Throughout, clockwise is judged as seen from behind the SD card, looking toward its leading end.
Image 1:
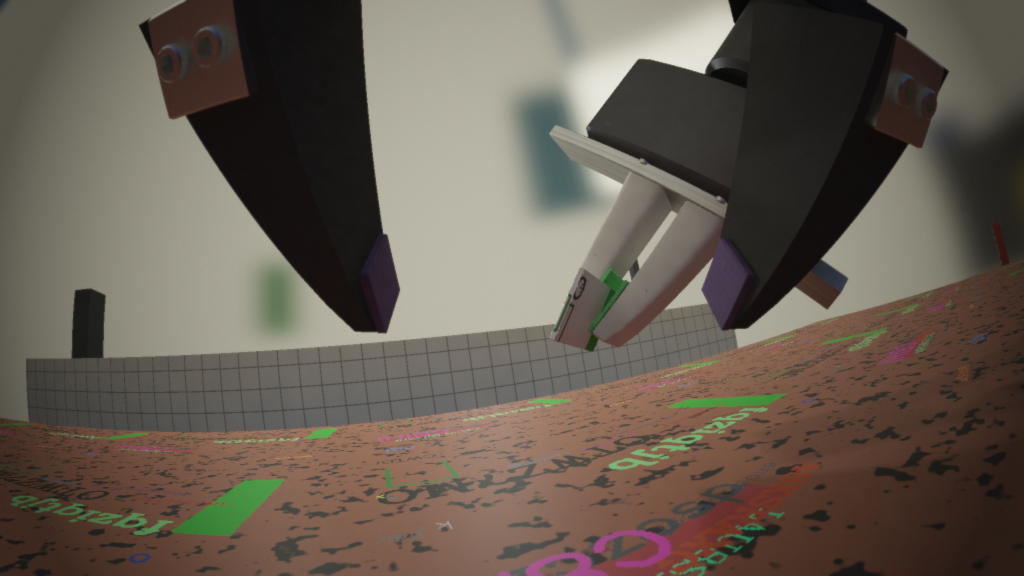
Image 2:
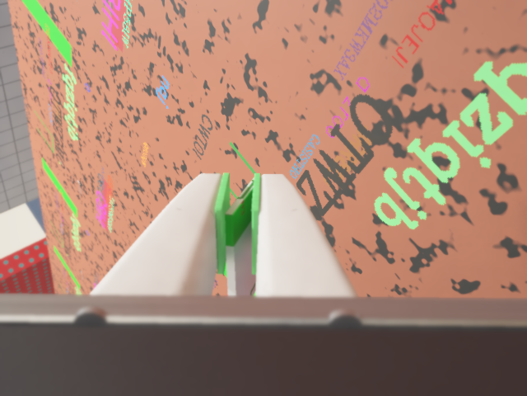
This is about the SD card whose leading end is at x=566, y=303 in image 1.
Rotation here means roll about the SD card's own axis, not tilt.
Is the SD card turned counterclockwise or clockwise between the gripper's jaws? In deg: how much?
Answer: Clockwise, 15 degrees

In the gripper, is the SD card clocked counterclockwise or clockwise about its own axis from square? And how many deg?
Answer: Clockwise, 15 degrees

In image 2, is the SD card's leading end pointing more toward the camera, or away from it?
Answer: Away

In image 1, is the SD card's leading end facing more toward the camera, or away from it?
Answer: Toward
